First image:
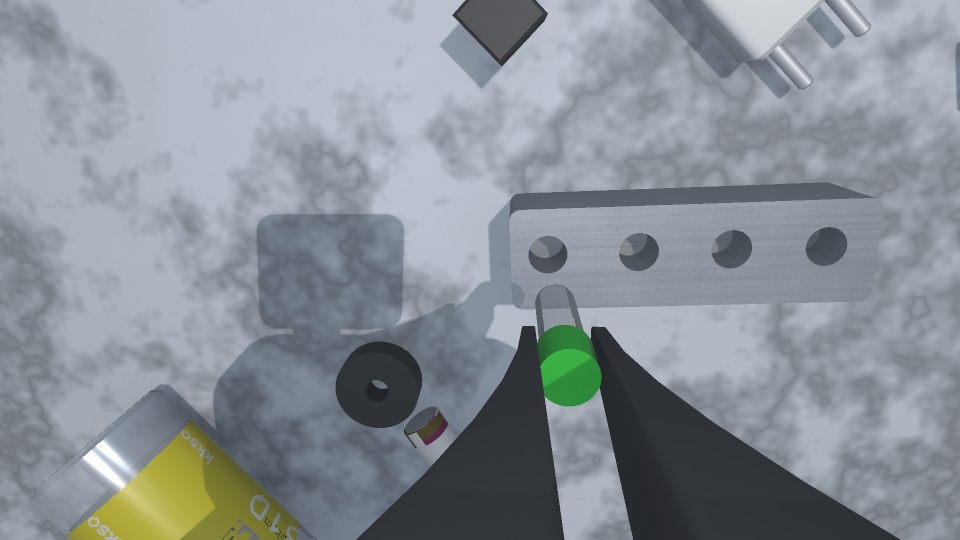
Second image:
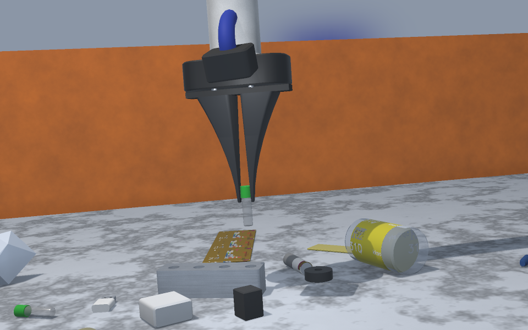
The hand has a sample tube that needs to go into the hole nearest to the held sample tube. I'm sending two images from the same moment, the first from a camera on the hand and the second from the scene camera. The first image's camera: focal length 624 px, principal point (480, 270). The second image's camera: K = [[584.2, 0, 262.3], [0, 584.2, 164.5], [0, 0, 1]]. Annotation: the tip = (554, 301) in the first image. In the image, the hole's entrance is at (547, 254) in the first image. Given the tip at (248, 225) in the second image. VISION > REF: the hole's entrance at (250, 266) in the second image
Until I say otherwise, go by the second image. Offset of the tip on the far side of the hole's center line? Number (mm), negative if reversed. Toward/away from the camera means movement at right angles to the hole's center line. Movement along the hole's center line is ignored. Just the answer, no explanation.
0.1

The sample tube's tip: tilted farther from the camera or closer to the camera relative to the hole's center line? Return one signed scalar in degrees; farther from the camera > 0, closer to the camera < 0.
0

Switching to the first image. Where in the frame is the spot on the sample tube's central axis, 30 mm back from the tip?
(565, 360)

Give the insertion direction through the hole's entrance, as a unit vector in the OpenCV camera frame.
[0.05, -0.29, 0.96]

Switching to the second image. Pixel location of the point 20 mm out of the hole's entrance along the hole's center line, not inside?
(249, 245)

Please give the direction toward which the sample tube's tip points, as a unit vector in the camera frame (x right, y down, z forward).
[0.07, 1.00, 0.06]

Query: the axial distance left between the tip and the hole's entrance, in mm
38.3 mm

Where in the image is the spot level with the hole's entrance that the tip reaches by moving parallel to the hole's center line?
(251, 266)

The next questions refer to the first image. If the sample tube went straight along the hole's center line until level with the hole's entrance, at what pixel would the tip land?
(546, 255)
